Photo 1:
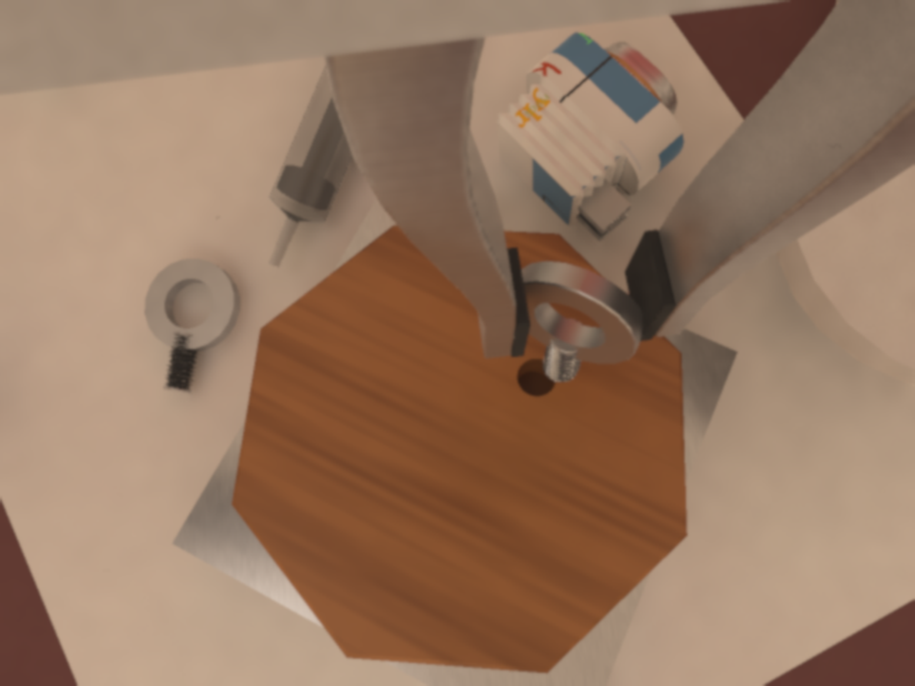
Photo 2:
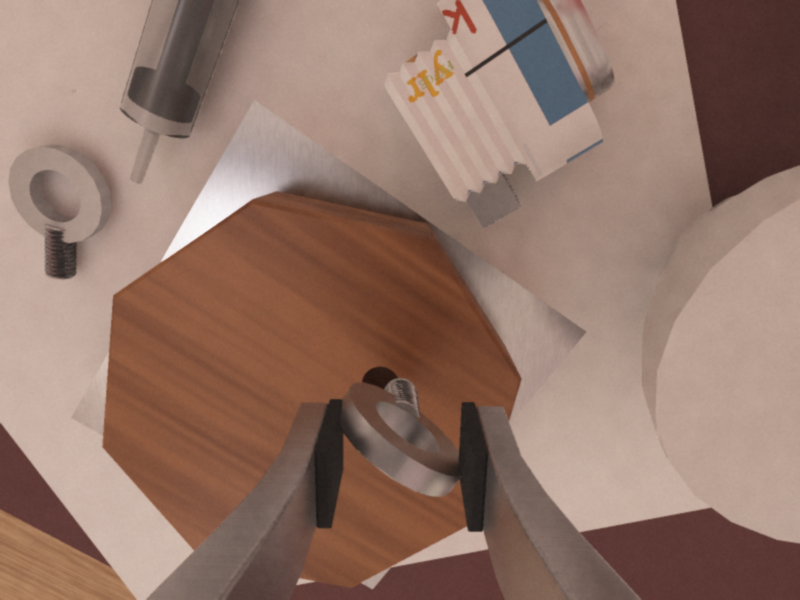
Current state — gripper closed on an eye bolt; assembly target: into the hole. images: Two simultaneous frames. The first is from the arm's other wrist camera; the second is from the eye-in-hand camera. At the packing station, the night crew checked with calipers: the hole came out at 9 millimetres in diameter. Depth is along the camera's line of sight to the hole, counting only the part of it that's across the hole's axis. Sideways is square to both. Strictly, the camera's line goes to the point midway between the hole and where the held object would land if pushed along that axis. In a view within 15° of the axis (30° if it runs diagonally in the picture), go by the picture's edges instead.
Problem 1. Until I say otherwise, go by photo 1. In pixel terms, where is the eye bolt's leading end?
(560, 366)
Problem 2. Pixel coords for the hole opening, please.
(536, 377)
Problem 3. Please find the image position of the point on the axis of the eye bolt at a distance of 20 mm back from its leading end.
(571, 326)
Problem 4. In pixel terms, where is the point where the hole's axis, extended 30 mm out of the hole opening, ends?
(549, 335)
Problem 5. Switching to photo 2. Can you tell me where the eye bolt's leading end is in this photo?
(400, 393)
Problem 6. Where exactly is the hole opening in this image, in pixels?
(380, 383)
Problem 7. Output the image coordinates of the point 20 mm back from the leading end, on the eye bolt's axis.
(400, 427)
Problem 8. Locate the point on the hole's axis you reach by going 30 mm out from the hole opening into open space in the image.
(372, 450)
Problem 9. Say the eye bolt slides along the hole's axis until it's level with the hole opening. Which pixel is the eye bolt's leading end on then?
(400, 383)
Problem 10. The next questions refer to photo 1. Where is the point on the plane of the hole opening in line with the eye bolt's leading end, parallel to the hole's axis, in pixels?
(557, 373)
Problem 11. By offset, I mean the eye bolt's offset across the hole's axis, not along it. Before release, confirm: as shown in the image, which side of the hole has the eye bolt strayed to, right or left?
Right
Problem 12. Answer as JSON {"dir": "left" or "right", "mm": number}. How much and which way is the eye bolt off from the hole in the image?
{"dir": "right", "mm": 4.2}
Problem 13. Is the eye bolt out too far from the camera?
Yes
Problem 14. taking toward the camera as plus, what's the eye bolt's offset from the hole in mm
-2.6 mm
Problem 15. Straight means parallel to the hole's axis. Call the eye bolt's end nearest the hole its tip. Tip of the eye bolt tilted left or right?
Right
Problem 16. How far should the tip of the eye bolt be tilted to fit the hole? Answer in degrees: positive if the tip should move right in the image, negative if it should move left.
-3°
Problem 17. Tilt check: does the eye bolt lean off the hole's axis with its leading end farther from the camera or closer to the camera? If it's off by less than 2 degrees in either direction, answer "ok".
Closer
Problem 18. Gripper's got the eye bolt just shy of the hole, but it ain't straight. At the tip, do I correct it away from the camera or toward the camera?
Away
